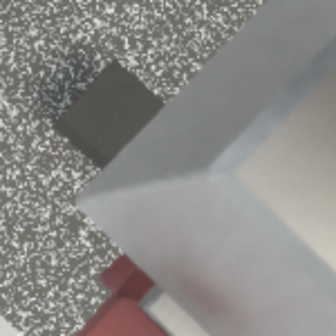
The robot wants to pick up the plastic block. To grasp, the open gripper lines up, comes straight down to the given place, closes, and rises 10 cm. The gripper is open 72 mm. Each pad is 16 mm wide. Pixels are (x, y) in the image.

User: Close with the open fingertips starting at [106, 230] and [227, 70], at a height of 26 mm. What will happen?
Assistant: The fingers miss it, and close on air.
